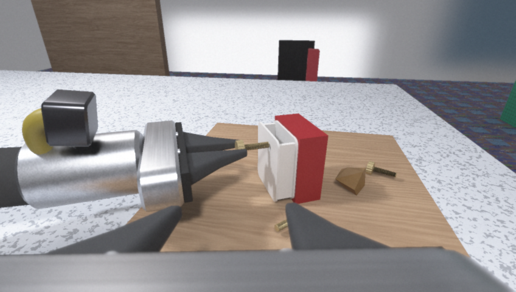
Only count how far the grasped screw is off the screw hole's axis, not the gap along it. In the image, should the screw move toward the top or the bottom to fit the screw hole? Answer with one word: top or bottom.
bottom

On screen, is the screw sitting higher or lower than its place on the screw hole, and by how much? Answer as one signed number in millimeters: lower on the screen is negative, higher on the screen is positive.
+3 mm

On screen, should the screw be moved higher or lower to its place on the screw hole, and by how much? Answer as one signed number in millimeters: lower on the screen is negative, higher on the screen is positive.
-3 mm
